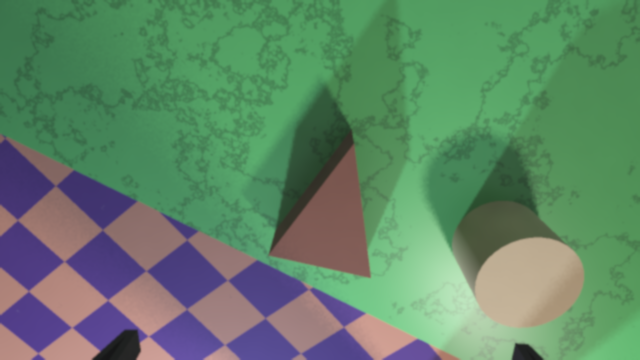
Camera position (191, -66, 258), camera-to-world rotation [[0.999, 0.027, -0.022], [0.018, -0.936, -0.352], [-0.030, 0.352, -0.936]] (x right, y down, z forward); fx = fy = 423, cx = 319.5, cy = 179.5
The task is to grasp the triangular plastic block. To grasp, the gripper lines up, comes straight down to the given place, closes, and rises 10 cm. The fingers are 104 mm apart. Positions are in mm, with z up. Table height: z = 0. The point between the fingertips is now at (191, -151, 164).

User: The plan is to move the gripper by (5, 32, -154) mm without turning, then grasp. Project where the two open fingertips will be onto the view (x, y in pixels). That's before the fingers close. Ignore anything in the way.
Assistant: (251, 113) and (427, 118)

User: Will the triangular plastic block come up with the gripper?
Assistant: No

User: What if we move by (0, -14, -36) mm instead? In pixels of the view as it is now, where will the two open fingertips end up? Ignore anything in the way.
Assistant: (185, 302) and (467, 312)
